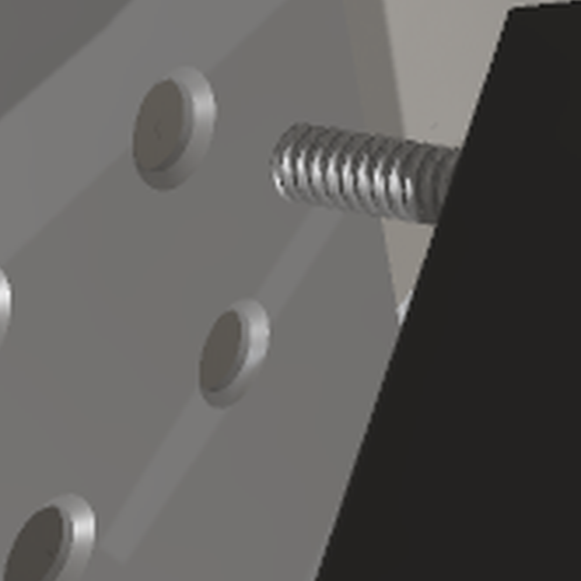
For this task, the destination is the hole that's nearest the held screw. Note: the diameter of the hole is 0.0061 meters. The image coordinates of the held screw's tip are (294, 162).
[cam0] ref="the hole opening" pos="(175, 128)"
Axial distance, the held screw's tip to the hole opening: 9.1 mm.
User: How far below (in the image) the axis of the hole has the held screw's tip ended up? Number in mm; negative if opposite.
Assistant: 0.1
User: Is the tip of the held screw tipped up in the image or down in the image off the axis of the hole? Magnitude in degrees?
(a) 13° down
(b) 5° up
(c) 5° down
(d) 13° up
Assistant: c
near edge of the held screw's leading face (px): (270, 156)
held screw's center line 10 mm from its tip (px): (432, 184)
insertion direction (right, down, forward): [-0.92, -0.24, 0.31]
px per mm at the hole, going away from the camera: 9.6
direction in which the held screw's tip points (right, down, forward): [-0.91, -0.15, 0.39]
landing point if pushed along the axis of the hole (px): (172, 129)
